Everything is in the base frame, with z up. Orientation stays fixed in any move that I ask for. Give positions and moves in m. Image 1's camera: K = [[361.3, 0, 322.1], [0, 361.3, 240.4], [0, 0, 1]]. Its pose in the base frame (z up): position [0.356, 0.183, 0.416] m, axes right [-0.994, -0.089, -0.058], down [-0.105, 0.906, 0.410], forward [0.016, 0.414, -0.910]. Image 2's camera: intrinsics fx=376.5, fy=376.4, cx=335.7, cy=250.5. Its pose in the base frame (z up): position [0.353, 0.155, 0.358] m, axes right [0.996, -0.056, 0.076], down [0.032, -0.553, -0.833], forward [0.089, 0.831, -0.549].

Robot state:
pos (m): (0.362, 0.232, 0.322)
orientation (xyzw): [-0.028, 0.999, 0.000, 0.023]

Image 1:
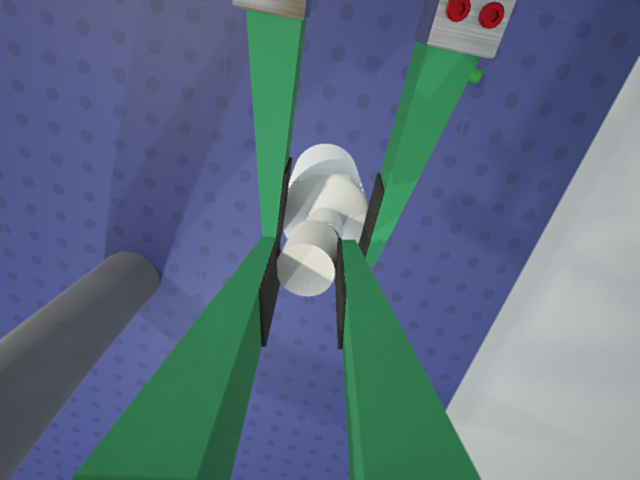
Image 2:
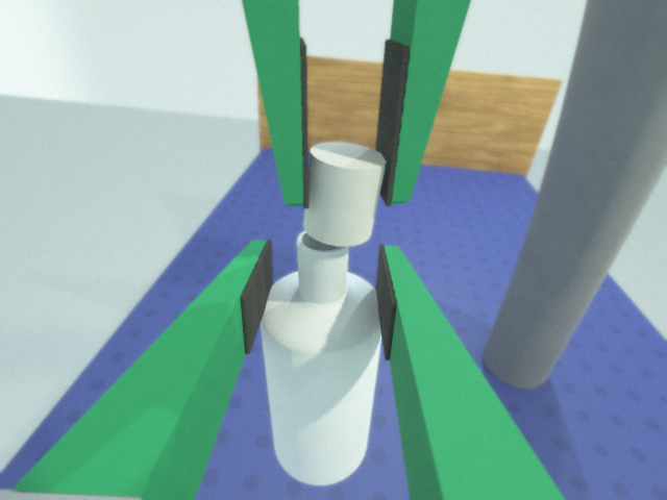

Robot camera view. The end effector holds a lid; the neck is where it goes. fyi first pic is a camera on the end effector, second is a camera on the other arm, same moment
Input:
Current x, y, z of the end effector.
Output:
(0.362, 0.232, 0.322)

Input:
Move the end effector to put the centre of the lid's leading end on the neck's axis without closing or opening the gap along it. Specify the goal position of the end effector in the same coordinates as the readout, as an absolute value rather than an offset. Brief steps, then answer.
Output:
Now at (0.362, 0.232, 0.322)
Move by (-0.003, 0.000, 0.000)
x: 0.362 - 0.003 = 0.359
y: 0.232 + 0.000 = 0.232
z: 0.322 + 0.000 = 0.322
Answer: (0.359, 0.232, 0.322)

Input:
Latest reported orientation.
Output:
[-0.028, 0.999, 0.000, 0.023]
